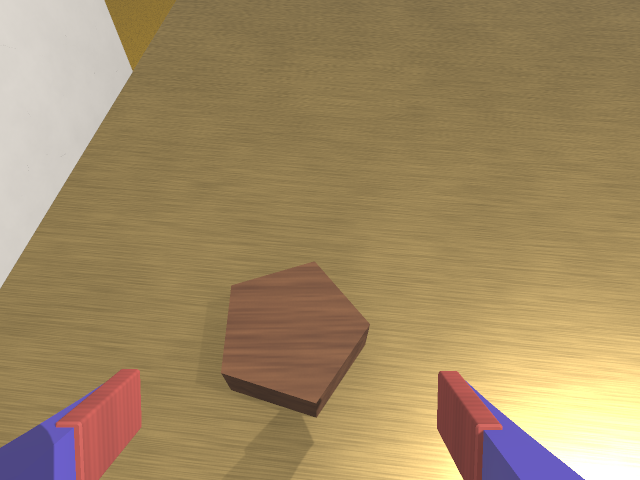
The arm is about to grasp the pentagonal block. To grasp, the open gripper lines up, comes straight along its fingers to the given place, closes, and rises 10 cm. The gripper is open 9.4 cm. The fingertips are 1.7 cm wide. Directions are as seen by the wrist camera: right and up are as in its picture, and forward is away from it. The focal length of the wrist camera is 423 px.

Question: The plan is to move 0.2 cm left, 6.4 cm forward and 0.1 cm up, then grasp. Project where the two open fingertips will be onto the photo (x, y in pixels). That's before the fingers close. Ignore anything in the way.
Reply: (194, 345) and (394, 346)

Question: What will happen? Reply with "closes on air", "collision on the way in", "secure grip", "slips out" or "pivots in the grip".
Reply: slips out

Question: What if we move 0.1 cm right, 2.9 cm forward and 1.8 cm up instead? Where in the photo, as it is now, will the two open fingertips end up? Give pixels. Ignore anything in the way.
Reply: (176, 323) and (418, 324)

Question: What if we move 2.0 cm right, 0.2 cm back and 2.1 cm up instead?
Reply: (201, 333) and (501, 335)

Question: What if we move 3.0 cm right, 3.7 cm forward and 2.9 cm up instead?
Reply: (252, 292) and (484, 293)
